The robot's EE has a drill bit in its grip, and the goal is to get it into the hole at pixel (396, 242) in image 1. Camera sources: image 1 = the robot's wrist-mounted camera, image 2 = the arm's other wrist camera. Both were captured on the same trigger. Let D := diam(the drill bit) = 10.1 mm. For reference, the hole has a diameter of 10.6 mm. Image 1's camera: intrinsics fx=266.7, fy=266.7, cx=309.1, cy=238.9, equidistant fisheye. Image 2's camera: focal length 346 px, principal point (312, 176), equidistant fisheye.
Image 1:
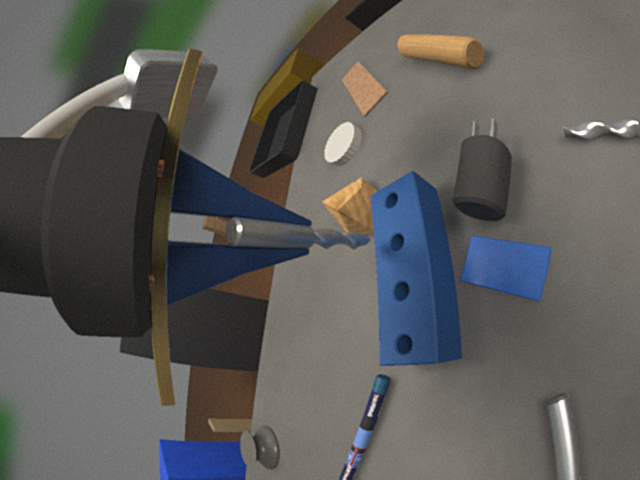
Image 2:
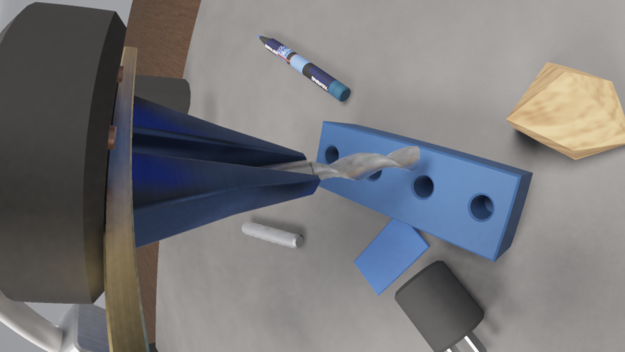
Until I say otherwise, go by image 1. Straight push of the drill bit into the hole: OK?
Not yet. Tilt the drill bit's back end 7° up in the image and 19° away from the camera, pivoting on its leading end. Move the drill bit 7.3 mm up in the image and 11.8 mm toward the camera. Then slide it straight in.
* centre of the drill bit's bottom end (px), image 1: (363, 241)
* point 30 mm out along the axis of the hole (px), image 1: (360, 226)
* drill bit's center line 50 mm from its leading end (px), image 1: (306, 237)
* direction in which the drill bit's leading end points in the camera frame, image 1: [0.66, 0.05, 0.75]
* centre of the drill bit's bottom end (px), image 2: (416, 157)
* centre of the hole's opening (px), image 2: (422, 186)
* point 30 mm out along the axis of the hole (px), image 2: (386, 191)
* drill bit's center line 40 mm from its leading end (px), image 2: (331, 170)
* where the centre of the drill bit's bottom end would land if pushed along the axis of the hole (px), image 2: (431, 157)
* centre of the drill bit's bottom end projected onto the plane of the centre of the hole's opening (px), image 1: (378, 247)
